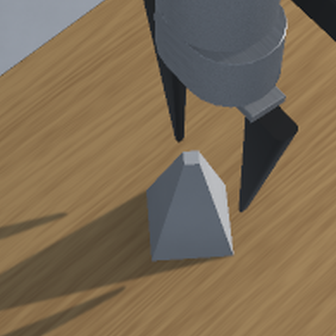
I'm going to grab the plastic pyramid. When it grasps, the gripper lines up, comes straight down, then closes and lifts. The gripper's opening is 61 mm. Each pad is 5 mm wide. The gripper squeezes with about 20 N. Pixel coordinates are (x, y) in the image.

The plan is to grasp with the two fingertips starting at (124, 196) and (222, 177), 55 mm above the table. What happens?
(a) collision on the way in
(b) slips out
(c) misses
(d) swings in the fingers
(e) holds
e
